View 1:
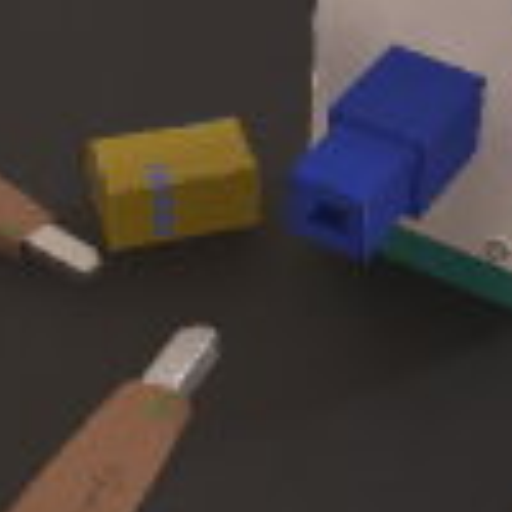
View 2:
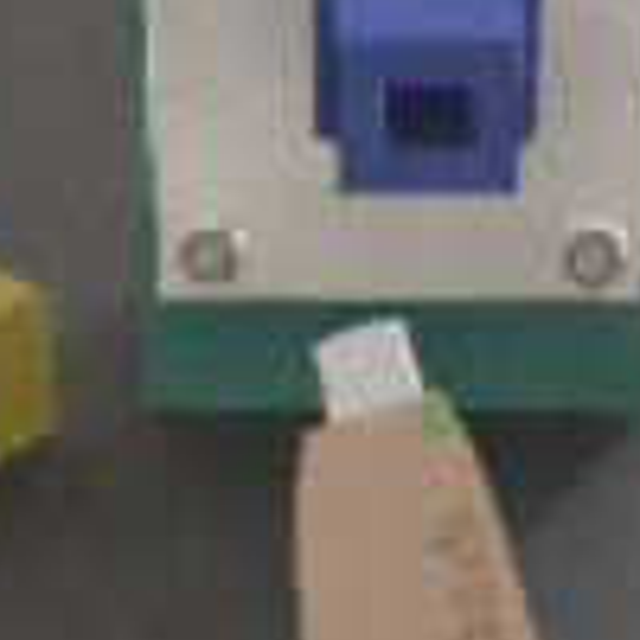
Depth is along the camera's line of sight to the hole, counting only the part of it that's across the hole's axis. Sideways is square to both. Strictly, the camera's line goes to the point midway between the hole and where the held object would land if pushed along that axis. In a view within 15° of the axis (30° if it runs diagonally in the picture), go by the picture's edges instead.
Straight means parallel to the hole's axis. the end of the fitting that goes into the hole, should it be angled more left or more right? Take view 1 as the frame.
right
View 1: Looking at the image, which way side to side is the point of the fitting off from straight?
Left
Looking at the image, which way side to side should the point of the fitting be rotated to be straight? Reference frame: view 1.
Right
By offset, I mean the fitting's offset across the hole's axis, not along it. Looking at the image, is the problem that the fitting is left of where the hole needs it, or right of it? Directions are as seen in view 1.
It's left of it.
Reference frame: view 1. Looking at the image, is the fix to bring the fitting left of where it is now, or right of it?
The fix is to bring it right.
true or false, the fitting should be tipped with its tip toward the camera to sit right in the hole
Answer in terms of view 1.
true
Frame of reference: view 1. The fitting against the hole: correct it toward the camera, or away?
toward the camera
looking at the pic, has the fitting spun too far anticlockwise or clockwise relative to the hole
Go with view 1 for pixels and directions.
anticlockwise
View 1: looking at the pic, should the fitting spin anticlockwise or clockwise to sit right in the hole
clockwise
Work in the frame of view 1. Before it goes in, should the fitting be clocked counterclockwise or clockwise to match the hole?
clockwise
